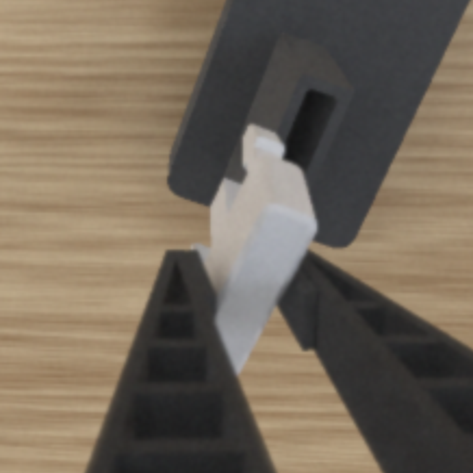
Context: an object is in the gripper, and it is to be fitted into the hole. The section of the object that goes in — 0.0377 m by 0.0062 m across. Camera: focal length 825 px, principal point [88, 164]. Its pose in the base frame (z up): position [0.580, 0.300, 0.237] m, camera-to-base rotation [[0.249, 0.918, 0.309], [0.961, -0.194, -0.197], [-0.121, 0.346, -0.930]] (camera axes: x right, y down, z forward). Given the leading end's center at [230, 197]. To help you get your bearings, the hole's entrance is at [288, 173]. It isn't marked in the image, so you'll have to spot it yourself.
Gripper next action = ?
Twist the object 3° counterclockwise, as seen from its back end. Shift the object 13.1 mm right and 1.0 mm towards the camera. Then push it straight in.

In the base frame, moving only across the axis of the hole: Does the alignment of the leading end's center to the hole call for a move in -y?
no

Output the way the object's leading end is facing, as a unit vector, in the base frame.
[-0.03, 0.02, -1.00]

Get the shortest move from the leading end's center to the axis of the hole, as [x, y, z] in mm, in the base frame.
[-0.9, 13.1, 0.0]

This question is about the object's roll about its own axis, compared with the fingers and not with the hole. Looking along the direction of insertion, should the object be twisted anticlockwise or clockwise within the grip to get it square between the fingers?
anticlockwise
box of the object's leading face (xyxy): [187, 123, 277, 265]
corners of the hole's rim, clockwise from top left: [307, 87], [339, 97], [271, 252], [242, 242]
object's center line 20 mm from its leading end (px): [233, 239]
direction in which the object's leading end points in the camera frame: [0.13, -0.38, 0.92]
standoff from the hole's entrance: 5.2 mm
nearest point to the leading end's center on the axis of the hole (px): [291, 181]
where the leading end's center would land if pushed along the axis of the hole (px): [229, 188]
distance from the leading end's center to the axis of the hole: 13.2 mm
